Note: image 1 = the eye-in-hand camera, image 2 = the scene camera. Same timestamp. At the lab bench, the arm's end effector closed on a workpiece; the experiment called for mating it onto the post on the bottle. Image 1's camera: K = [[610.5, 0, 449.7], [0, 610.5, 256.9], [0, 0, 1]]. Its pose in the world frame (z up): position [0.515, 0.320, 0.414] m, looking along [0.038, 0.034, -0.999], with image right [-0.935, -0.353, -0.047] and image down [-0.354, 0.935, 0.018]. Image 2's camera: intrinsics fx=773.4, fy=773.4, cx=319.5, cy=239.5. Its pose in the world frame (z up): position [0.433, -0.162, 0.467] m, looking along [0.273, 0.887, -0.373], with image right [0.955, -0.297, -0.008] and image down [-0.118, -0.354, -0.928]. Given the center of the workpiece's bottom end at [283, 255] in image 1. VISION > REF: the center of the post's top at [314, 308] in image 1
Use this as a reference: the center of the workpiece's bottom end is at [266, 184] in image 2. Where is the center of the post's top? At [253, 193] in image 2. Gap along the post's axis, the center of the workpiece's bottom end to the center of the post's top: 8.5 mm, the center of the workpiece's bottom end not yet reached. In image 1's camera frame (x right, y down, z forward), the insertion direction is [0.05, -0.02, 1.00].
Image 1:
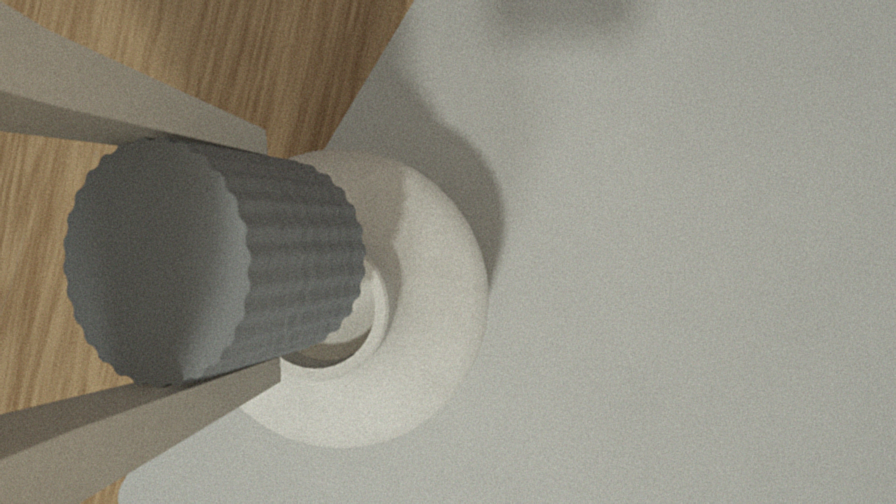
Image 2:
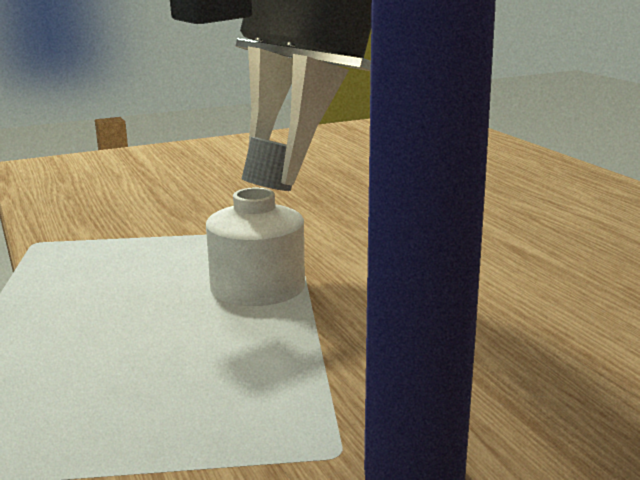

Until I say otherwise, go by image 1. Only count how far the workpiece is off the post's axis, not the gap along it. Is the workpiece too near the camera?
No
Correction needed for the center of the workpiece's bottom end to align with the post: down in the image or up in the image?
down
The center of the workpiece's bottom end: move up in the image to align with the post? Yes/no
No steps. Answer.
no
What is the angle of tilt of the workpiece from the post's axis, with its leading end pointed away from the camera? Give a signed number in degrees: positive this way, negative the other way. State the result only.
-19
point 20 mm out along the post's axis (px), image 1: [282, 320]
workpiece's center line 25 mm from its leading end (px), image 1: [175, 261]
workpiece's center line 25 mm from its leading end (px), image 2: [274, 149]
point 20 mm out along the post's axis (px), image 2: [252, 166]
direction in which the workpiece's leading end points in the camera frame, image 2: [-0.24, 0.96, 0.15]
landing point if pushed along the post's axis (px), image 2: [266, 196]
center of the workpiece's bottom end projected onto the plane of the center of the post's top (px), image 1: [296, 255]
